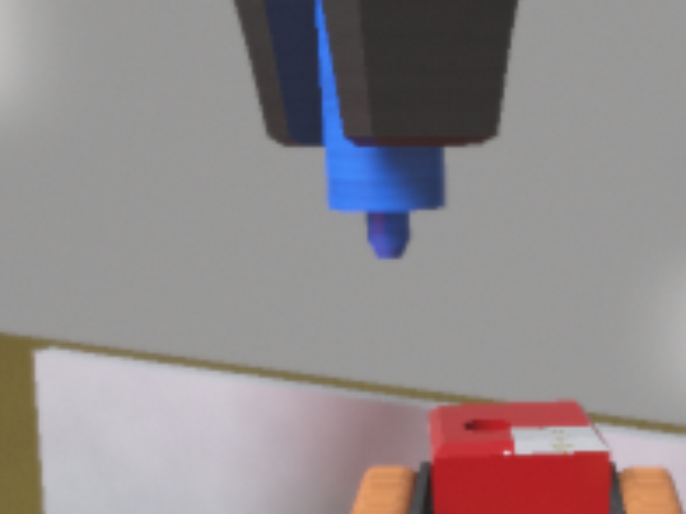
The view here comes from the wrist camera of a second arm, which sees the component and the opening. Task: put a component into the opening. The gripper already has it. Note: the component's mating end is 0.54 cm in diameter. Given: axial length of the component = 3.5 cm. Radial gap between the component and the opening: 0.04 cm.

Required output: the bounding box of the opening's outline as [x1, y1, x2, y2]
[463, 418, 511, 432]
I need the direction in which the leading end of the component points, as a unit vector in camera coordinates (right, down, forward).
[0.01, 0.96, 0.29]
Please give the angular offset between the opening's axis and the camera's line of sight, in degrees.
74
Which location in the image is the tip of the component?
(389, 257)
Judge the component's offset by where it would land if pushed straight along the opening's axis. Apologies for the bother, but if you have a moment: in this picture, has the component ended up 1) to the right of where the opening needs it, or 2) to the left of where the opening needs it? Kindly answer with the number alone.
2
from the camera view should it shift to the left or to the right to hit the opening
to the right
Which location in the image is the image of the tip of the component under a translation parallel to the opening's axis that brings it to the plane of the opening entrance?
(397, 417)
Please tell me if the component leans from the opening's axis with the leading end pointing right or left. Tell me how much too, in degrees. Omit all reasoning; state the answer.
0°
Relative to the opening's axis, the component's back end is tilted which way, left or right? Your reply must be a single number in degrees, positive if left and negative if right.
0
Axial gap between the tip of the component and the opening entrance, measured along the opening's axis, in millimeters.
20.7 mm
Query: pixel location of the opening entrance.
(487, 425)
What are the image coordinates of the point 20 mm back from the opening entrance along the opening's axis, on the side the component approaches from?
(483, 266)
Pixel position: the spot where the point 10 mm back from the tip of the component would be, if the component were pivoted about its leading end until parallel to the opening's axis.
(385, 174)
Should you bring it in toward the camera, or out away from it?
In toward the camera
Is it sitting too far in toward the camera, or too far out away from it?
Too far out away from it
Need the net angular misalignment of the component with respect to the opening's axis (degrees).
0
